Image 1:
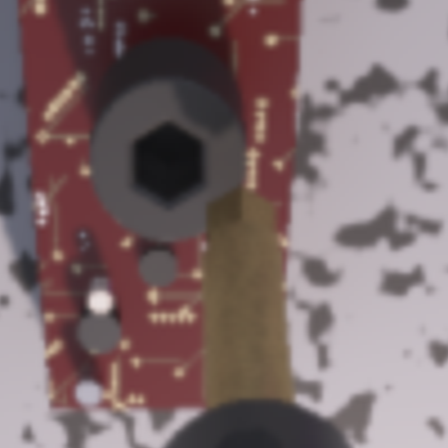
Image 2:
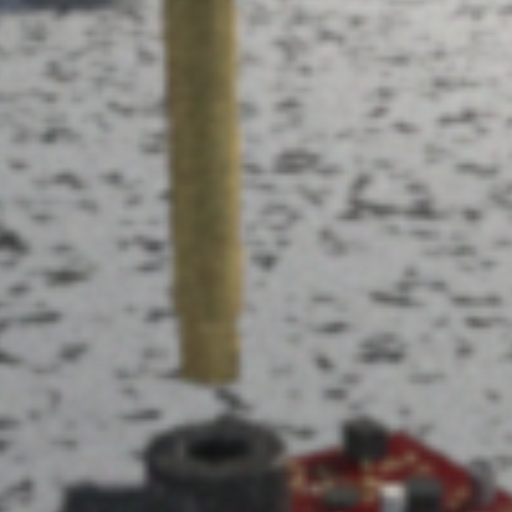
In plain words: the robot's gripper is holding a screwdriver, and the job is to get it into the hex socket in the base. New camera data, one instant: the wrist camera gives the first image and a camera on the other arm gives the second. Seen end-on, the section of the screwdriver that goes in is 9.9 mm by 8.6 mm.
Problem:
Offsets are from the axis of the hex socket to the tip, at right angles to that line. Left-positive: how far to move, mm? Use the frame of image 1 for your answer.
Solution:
9.0 mm
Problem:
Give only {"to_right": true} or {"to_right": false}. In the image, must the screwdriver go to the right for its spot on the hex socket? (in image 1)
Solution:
{"to_right": false}
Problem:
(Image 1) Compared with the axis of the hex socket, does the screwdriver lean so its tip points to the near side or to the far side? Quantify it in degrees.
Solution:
0 deg
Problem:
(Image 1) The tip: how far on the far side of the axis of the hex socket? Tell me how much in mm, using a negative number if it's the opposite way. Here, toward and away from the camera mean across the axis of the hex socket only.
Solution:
4.6
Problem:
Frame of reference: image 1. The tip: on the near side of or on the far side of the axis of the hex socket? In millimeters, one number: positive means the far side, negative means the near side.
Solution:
4.6
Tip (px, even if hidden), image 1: (239, 221)
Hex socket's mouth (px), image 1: (168, 164)
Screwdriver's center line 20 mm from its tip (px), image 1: (244, 301)
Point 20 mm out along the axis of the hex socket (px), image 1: (167, 239)
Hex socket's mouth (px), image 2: (216, 447)
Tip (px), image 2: (210, 377)
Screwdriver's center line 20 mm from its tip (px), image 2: (206, 243)
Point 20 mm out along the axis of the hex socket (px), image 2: (212, 311)
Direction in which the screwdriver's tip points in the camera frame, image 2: [-0.03, 0.90, 0.43]
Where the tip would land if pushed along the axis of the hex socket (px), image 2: (211, 419)
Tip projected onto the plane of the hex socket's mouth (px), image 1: (238, 197)
